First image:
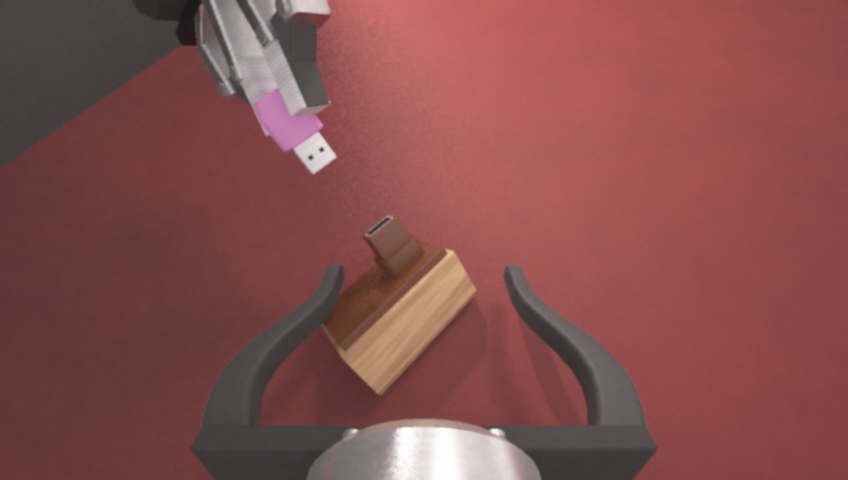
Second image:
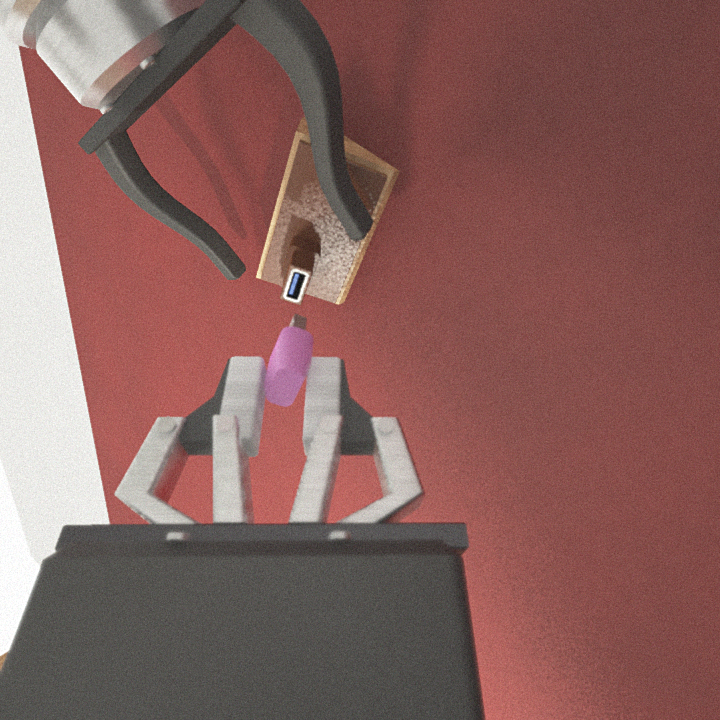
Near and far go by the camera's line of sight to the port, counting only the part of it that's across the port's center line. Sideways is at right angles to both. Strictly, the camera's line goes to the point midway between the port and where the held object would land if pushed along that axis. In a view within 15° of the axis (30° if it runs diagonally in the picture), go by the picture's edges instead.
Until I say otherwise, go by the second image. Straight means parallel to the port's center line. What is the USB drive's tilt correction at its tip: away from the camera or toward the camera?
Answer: The tip needs 2.1° toward the camera.

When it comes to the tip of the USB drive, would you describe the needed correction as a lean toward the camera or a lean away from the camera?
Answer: Toward

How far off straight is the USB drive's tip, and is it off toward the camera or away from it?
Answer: 2.1°, away from the camera

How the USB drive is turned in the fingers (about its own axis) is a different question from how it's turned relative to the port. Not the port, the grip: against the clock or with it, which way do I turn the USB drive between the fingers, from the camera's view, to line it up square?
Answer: against

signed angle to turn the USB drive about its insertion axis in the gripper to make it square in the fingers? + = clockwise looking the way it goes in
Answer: -23.5°

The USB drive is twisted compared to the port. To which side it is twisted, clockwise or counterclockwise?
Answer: Clockwise

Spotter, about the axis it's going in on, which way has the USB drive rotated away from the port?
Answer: Clockwise

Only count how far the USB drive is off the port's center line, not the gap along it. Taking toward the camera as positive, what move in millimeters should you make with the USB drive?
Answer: -4 mm

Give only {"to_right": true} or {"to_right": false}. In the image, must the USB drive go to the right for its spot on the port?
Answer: {"to_right": false}

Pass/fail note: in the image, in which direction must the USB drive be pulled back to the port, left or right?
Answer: Left

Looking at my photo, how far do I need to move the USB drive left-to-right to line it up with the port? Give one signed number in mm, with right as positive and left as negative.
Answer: -3 mm
